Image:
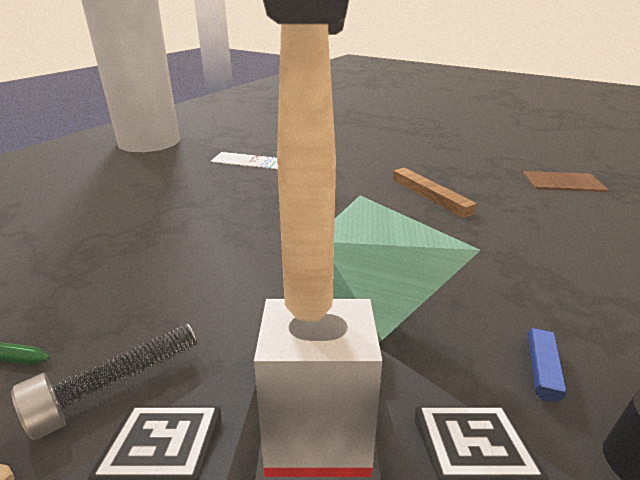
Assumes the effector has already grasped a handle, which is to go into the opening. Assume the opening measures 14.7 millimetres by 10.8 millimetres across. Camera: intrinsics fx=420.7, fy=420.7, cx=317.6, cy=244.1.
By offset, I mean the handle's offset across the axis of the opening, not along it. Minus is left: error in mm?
-2.3 mm

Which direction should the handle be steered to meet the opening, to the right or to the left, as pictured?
It should be steered to the right.

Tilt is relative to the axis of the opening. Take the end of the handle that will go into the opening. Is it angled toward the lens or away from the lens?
Away from the lens

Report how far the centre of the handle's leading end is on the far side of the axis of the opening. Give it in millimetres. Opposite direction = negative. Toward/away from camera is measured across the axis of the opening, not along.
4.0

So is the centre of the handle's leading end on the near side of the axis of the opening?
no

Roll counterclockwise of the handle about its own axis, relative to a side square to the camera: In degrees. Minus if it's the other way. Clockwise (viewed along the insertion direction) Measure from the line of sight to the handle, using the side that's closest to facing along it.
-7

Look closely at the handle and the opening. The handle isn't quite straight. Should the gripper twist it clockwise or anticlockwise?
anticlockwise

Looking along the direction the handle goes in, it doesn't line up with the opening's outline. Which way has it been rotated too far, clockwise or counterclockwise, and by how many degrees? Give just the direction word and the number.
clockwise 5
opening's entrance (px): [318, 326]
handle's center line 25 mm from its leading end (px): [307, 229]
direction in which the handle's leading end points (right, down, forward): [0.00, 0.86, 0.52]
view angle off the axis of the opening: 52°

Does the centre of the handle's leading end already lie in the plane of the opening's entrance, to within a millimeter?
yes
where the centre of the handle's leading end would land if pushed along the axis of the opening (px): [308, 317]
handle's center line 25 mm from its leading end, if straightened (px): [307, 225]
